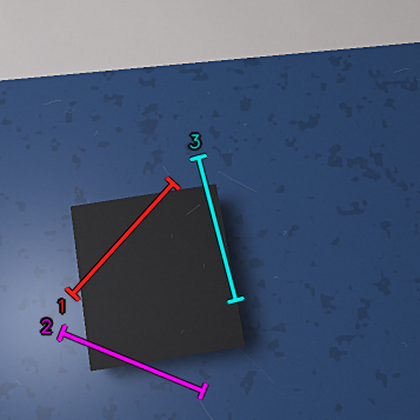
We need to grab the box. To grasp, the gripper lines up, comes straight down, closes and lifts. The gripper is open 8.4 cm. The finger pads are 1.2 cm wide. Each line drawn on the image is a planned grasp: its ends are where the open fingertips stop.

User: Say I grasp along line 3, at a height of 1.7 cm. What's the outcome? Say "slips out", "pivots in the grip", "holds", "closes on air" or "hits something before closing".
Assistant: hits something before closing
